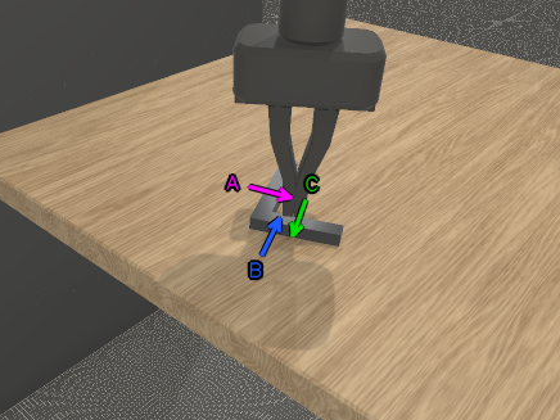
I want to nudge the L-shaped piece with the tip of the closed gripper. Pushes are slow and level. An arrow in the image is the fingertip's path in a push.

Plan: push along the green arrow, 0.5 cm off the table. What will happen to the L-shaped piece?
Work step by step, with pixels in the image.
The push goes from (305, 201) to (293, 234).
In the image, it goes mostly down.
The center of mass is at (285, 204).
The push's line passes right of the center of mass.
Pushing down, right of the center of mass, turns it clockwise.
Answer: It slides, and turns clockwise by about 5° (seen from above).
